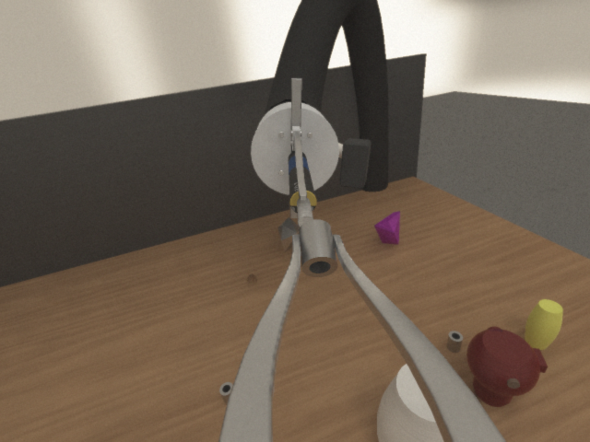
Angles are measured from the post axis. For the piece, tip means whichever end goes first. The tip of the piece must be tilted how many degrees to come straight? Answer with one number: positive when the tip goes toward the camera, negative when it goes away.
-20°
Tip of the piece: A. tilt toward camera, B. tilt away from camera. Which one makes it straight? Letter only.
B
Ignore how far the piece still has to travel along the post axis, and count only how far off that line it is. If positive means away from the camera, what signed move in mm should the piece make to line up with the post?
+1.8 mm
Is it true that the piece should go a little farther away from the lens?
Yes
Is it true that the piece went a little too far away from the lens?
No
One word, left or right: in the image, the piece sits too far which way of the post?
right
